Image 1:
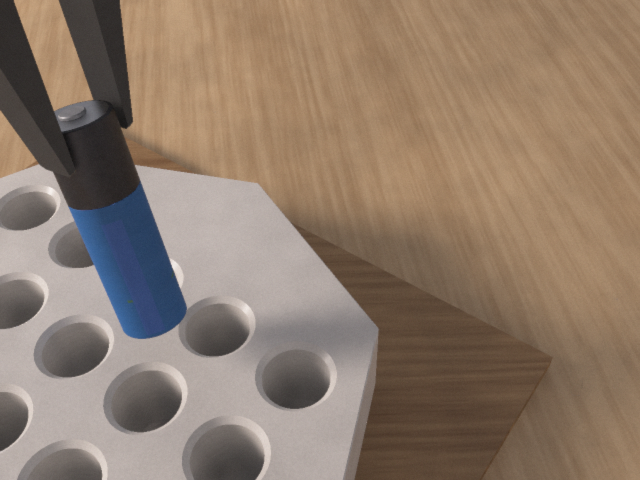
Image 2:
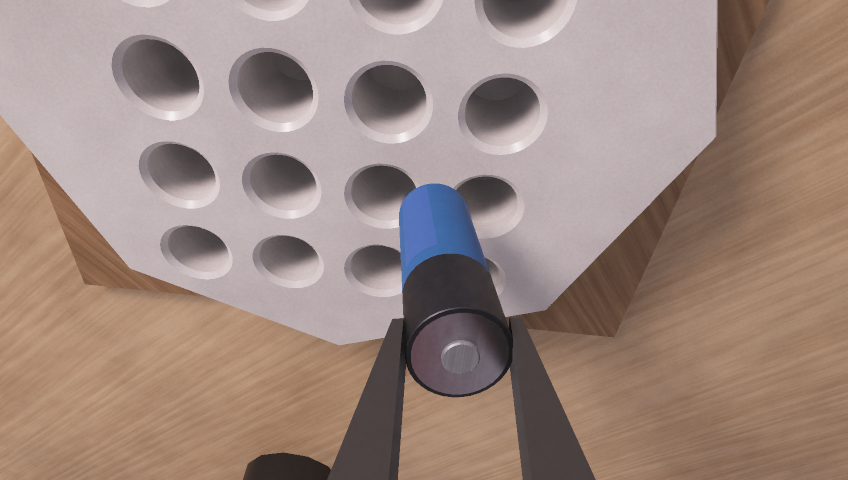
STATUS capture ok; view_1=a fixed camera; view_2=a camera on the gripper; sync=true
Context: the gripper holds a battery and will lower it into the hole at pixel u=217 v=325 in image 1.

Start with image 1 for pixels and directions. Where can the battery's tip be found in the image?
(154, 317)

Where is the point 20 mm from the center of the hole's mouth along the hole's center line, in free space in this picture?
(209, 288)

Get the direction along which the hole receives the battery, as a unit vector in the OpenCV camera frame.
[0.02, 0.68, 0.73]

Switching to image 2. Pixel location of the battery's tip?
(433, 215)

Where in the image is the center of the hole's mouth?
(484, 208)

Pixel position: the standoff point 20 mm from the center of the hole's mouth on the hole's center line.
(486, 246)

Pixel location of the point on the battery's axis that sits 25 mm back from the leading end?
(440, 252)

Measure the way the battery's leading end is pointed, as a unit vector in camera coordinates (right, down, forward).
[-0.06, -0.42, 0.91]

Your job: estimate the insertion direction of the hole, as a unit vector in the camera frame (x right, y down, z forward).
[0.05, -0.63, 0.77]

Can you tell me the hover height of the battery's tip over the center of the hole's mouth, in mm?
17.6

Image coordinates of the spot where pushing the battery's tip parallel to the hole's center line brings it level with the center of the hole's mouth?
(435, 183)

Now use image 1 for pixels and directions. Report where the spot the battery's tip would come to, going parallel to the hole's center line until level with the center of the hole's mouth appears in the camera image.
(164, 349)

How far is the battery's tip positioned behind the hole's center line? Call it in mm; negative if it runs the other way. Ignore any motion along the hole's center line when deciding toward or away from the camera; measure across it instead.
-3.6

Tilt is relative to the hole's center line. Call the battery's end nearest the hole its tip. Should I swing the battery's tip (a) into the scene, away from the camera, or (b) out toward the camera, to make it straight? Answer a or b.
a

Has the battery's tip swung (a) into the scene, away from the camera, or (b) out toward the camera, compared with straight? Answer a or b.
b

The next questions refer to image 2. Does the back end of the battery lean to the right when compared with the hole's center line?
yes

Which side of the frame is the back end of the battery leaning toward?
Right

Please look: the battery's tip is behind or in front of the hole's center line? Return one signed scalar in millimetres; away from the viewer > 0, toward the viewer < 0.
-10.0
